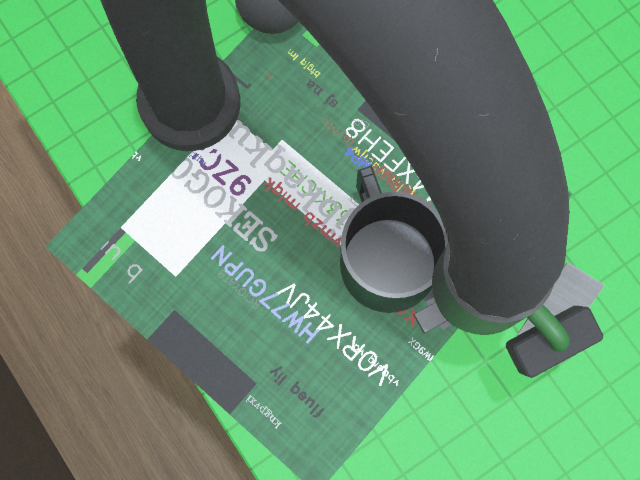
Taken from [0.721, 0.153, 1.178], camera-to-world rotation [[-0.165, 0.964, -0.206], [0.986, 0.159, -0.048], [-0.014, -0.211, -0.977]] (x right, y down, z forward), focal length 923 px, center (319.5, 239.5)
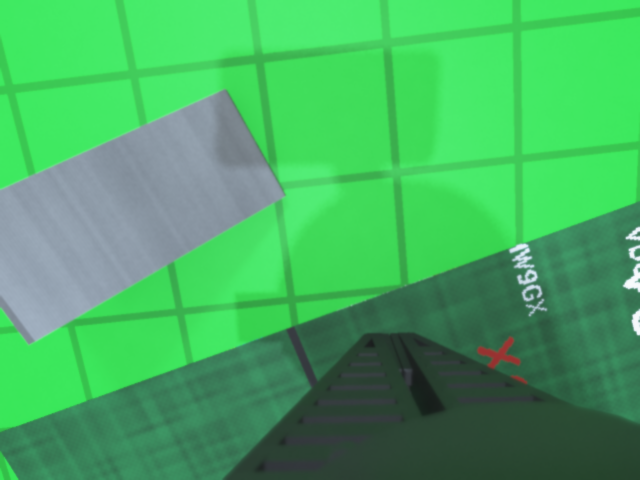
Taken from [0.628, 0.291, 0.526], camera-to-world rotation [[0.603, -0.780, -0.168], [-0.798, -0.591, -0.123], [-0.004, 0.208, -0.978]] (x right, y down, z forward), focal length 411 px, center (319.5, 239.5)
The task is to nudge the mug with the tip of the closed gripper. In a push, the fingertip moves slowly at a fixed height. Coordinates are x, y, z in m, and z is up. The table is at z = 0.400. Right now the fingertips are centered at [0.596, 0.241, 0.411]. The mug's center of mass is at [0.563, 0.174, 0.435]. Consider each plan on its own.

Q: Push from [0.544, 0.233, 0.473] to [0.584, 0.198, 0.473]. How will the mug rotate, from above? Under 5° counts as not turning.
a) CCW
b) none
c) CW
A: c

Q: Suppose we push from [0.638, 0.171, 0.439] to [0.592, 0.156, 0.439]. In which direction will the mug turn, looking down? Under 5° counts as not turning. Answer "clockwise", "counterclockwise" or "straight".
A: clockwise
